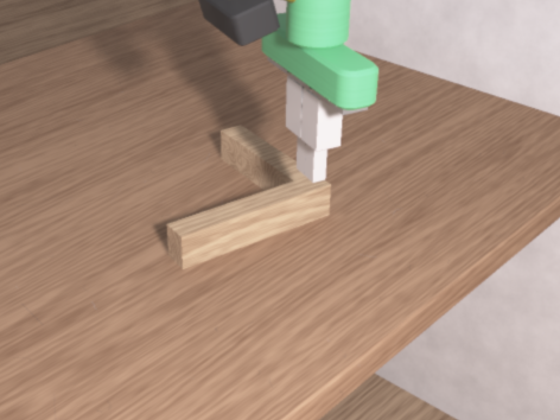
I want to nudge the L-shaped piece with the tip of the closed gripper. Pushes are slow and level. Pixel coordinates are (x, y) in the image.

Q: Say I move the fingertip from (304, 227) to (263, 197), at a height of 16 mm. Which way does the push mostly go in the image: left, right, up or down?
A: left

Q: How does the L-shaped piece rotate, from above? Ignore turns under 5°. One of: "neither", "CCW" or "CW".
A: neither
